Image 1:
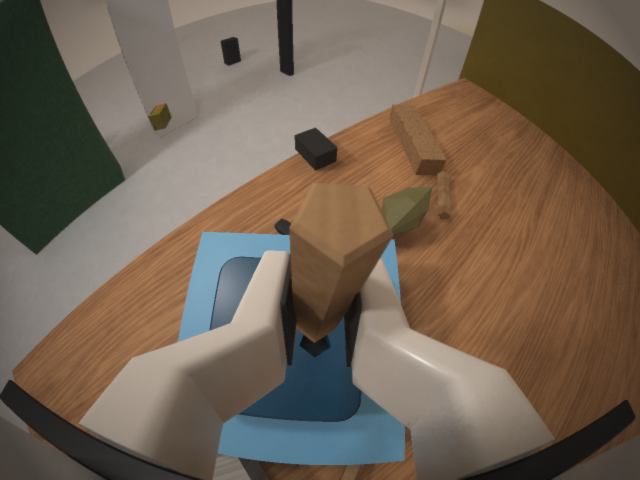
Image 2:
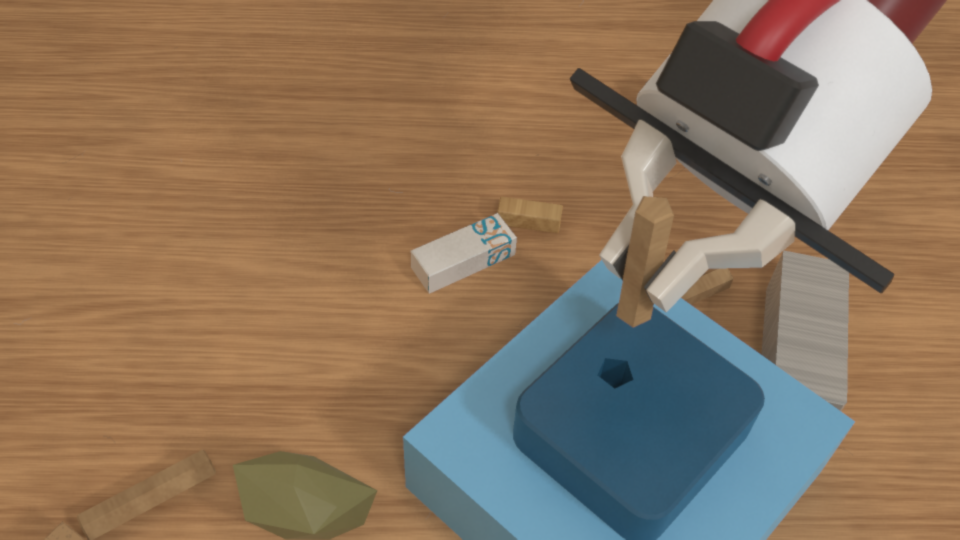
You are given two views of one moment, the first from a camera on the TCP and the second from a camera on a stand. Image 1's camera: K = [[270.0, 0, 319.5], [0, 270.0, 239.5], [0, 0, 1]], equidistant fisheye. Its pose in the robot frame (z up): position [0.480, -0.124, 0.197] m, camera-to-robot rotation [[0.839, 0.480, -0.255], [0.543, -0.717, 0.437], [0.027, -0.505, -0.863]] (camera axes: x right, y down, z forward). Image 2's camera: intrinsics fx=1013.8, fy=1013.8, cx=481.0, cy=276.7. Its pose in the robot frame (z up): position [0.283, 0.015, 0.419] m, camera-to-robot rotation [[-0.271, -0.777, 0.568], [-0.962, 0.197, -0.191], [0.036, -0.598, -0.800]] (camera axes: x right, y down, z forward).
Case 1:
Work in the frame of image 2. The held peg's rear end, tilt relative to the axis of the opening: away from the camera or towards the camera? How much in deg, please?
1° away
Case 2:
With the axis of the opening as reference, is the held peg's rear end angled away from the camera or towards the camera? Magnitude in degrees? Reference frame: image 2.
1° away
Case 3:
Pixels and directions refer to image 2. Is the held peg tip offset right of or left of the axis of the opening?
Right
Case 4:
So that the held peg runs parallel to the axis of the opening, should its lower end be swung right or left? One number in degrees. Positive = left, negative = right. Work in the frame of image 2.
2
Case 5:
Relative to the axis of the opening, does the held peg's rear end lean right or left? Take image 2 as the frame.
Left
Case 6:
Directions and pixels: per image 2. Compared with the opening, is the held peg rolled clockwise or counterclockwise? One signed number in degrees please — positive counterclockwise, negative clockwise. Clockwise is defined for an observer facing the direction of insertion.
0
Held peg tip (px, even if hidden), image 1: (315, 322)
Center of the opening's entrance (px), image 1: (315, 341)
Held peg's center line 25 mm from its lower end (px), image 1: (321, 299)
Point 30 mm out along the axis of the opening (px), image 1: (316, 328)
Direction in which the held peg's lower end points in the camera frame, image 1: [-0.07, 0.50, 0.86]
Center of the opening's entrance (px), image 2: (615, 372)
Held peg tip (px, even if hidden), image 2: (633, 314)
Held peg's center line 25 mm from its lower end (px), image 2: (641, 271)
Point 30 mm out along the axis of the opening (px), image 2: (626, 331)
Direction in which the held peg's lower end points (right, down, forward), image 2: [0.00, 0.63, 0.78]
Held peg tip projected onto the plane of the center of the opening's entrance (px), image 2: (617, 372)
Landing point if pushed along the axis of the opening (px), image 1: (314, 342)
